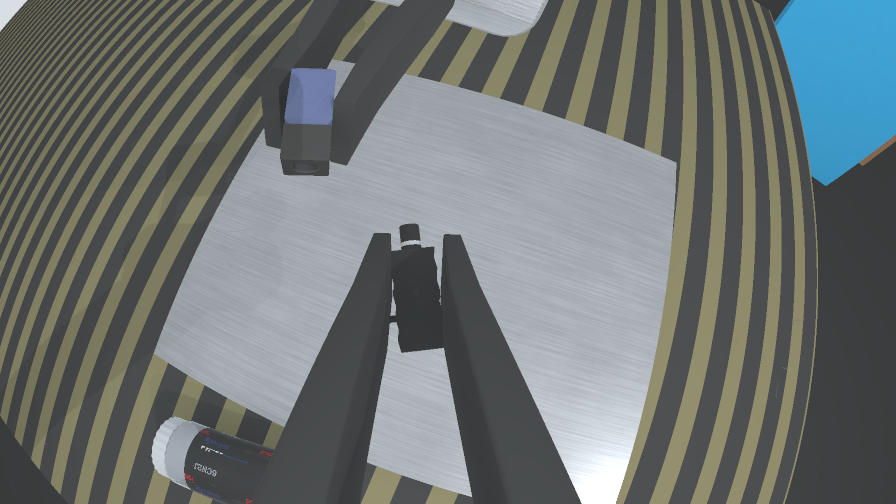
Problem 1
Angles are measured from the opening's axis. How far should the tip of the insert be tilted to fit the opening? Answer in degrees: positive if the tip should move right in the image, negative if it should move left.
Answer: +4°
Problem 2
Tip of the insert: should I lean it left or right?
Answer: Right.
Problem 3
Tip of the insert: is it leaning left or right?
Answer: Left.
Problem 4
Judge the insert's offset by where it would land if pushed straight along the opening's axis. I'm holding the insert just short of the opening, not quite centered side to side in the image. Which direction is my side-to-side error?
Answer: Rightward.
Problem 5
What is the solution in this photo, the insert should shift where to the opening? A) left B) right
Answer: A
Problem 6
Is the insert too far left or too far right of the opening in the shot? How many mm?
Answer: Right, 24 mm
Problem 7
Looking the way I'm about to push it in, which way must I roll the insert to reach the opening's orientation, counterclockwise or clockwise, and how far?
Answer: Clockwise, 12°.
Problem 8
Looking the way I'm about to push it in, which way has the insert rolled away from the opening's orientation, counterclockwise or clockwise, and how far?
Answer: Counterclockwise, 12°.
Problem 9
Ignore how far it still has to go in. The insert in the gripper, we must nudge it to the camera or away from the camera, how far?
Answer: To the camera, 24 mm.
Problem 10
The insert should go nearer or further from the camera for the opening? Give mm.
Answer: Nearer, 24 mm.
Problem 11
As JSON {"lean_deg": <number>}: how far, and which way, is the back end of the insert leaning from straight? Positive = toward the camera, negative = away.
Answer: {"lean_deg": 4}
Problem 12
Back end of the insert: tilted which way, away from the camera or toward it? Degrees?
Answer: Toward the camera, 4°
